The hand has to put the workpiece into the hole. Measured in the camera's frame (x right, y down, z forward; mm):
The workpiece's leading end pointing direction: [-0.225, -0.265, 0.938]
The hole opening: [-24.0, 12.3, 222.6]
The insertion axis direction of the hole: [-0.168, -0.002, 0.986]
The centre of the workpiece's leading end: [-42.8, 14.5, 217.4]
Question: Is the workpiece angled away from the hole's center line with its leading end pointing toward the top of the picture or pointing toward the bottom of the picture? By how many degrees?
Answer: 15 degrees up
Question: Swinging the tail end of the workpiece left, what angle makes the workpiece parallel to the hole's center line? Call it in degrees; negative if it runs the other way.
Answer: +4
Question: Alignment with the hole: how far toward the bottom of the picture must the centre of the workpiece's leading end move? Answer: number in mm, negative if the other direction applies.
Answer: -2.2
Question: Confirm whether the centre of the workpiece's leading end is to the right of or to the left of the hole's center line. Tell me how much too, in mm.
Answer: 19.4 mm left
